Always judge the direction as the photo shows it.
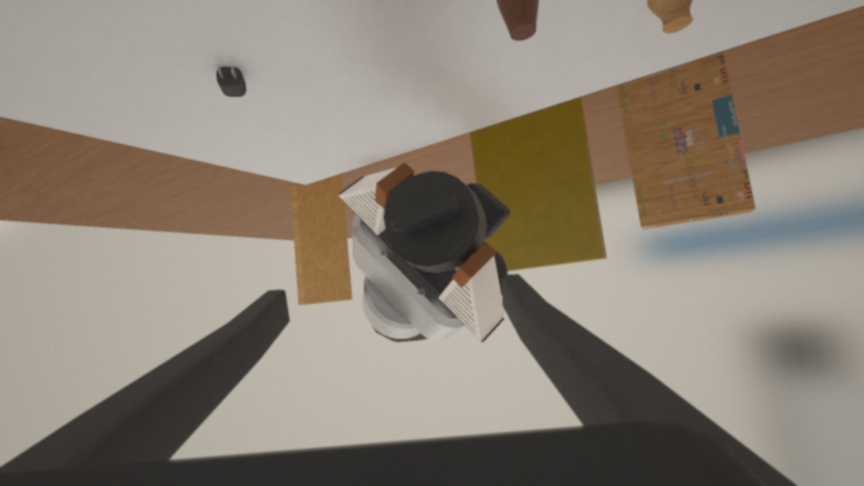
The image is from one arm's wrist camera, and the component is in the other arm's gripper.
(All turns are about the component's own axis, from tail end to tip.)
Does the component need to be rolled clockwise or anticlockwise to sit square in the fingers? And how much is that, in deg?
Anticlockwise, 25 degrees
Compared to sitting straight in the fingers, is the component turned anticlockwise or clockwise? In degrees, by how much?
Clockwise, 25 degrees
